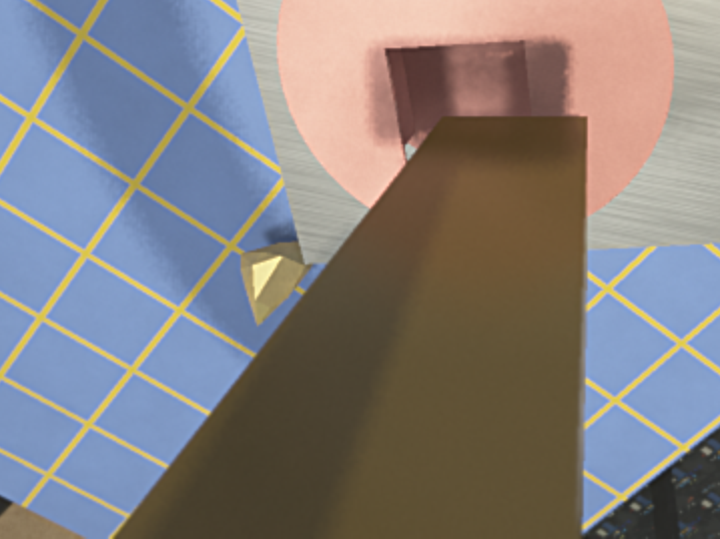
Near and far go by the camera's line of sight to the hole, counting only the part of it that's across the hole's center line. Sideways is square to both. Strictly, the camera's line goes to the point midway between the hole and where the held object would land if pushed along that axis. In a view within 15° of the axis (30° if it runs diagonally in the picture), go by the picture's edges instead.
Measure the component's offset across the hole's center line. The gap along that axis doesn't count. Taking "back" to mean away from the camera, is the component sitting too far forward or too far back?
too far back
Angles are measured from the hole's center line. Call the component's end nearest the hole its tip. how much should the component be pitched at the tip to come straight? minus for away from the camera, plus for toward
+3°
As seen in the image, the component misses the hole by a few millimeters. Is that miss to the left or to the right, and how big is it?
To the right, 23.1 mm
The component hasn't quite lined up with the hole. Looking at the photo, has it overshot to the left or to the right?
It has overshot to the right.
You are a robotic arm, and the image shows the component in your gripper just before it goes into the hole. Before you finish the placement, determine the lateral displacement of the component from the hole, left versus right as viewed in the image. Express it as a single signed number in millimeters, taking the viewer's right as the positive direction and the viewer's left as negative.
+23.1 mm
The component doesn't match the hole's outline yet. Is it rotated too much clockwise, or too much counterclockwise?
It's rotated too much clockwise.
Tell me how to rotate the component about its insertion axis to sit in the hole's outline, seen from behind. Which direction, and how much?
Counterclockwise, 4 degrees
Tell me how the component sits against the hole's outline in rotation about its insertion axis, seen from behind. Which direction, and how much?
Clockwise, 4 degrees
